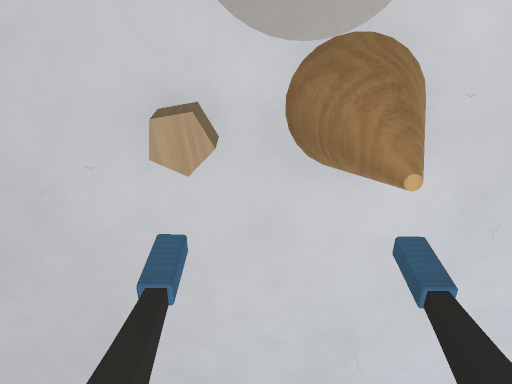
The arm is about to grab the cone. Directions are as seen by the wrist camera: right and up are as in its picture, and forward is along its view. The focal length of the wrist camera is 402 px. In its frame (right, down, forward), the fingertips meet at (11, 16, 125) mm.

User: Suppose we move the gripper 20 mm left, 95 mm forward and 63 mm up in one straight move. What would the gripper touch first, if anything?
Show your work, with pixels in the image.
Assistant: Path of the gripper's tip: (290, 244) to (239, 107)
Height above the table: 130 mm to 18 mm
After 69 mm, a finger hits the cone at (344, 148).
Answer: The cone

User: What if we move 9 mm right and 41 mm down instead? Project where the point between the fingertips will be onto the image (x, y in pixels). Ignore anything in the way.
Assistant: (318, 374)

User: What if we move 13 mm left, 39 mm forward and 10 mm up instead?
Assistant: (249, 207)

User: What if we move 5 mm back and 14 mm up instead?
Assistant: (291, 200)

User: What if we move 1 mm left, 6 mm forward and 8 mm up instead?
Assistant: (285, 216)

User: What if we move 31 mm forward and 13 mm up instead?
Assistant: (283, 199)

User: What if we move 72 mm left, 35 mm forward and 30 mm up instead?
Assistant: (102, 156)

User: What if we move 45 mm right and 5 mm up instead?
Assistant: (434, 229)

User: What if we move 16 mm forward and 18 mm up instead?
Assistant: (286, 187)
